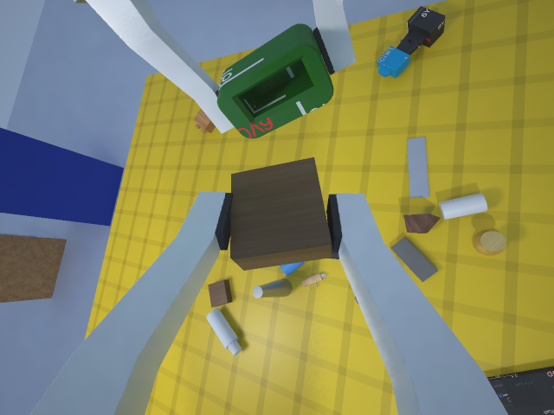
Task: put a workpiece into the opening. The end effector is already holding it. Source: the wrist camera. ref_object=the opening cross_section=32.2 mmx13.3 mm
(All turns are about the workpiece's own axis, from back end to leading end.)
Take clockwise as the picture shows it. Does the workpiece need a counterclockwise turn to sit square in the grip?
No

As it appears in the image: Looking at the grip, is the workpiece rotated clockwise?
No
